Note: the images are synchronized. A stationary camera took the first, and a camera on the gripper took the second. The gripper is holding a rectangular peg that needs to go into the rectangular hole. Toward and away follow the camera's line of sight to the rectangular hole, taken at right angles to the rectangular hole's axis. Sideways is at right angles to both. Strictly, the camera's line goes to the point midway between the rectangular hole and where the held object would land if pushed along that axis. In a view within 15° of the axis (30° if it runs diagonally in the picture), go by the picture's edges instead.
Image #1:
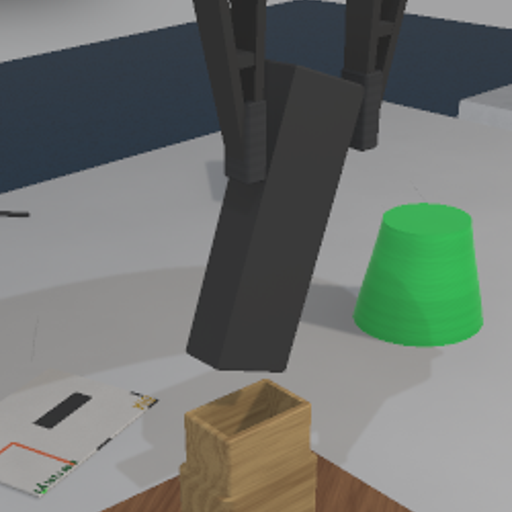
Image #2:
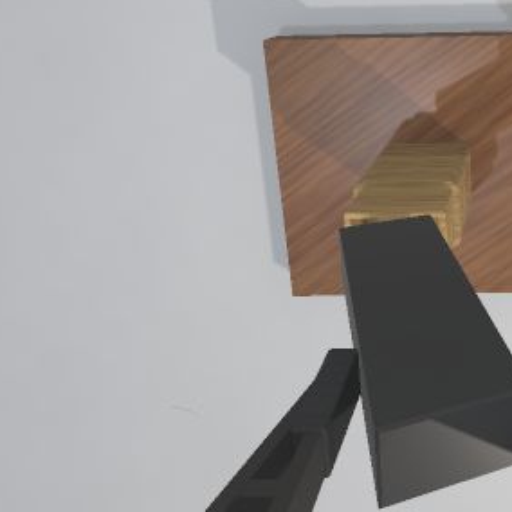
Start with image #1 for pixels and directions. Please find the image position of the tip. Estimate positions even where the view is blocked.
(235,363)
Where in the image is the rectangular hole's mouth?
(248,408)
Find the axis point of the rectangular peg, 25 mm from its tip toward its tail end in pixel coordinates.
(260,268)
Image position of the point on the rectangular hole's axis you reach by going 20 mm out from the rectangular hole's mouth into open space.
(247,339)
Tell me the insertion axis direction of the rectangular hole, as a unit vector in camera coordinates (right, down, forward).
[0.05, 0.83, 0.55]
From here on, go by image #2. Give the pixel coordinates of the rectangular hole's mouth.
(395,242)
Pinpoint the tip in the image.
(386,243)
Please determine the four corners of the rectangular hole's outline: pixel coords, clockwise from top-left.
(349,218), (438,217), (441,264), (354,266)
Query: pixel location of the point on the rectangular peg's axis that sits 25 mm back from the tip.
(403,290)
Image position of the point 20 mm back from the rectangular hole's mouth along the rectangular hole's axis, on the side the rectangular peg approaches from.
(378,280)
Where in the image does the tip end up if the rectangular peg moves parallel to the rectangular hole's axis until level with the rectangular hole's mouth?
(395,224)
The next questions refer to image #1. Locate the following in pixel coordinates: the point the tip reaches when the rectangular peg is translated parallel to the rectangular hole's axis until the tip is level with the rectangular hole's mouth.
(235,399)
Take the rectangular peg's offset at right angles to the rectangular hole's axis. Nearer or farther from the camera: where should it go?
nearer
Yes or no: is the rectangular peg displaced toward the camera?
No
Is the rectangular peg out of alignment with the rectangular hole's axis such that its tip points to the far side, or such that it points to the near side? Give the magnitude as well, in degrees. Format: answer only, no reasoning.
near side, 16°
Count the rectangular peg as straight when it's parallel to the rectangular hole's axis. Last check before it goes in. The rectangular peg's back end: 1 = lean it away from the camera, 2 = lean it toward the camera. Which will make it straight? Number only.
2
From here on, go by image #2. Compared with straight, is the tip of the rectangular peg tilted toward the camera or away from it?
The tip is tilted 12° away from the camera.
